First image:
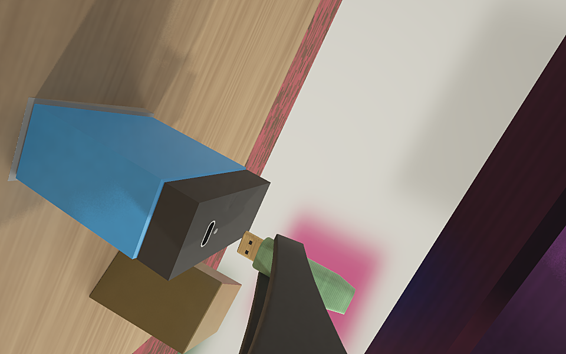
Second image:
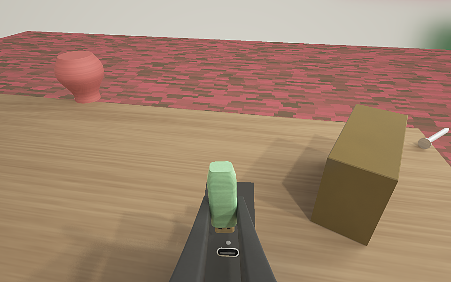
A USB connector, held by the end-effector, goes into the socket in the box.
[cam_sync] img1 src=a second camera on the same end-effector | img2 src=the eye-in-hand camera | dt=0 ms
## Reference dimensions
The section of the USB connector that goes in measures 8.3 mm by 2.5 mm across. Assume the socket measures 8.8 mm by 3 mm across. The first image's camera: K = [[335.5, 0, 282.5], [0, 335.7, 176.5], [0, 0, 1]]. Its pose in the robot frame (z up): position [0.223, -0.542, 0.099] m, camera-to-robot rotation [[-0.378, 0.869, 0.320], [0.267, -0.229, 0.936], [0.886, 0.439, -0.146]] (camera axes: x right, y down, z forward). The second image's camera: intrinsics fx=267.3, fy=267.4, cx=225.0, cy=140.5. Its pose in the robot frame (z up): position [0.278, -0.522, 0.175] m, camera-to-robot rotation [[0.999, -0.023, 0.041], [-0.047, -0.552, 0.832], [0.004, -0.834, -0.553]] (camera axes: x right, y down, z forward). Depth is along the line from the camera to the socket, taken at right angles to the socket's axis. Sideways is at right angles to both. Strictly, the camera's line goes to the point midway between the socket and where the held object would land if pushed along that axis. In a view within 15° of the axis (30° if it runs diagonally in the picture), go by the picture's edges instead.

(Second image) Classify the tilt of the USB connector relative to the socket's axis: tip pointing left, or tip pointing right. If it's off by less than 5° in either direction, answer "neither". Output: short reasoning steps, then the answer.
Tip at (224, 230)
30 mm back along its center line: (221, 182)
If it were straight, that would be at (224, 184)
The difference has a component of 2.5 px left
At about 2.8 px/mm, that's 2.5 / 2.8 = 0.9 mm
Its tail end leans asin(0.9 / 30) = 2° that way, so its tip points right
Final answer: neither
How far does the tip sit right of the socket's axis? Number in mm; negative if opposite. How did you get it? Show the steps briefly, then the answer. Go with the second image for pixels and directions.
Tip at (224, 230), socket at (227, 252)
Gap along the axis ≈ 10.0 mm
Pushed straight in, it lands at (224, 242)
Its miss has a component of 3.1 px left
Scale that way ≈ 2.24 px/mm
Offset = 3.1 / 2.24 = 1.4 mm
Final answer: -1.4
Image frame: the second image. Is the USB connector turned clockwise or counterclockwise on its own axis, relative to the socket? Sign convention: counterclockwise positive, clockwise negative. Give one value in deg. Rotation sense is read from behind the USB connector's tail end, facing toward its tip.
3
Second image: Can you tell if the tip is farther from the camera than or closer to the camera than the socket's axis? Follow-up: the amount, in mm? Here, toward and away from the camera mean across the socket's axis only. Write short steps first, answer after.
The second image: tip at (224, 230), socket at (227, 252)
The first image: tip at (241, 241), socket at (207, 233)
Let g be the gap along the axis, d the offset away from the second image's camera, and s the offset to the right in the second image
s ≈ -1.4 mm
In the second image it looks 8.6 mm out along the axis: 0.46 g + 0.89 d + 0.01 s = 8.6
In the first image it looks 10.4 mm out along the axis: 0.93 g + 0.3 d + 0.19 s = 10.4
Solving: g = 10.0 mm, d = 4.5 mm
Final answer: farther, 4.5 mm
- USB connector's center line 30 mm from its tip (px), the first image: (325, 287)
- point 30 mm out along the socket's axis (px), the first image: (288, 283)
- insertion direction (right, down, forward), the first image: [-0.85, -0.45, 0.25]
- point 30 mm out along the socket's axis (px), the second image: (228, 211)
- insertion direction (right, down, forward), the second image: [0.00, 0.77, 0.64]
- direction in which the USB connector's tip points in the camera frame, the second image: [0.03, 0.78, 0.63]
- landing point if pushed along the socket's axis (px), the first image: (216, 226)
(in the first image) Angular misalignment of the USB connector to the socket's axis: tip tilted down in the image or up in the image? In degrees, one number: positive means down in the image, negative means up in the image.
2
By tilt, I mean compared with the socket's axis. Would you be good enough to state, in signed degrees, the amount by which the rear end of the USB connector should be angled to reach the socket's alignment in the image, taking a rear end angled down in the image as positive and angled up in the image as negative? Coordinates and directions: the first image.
+2°
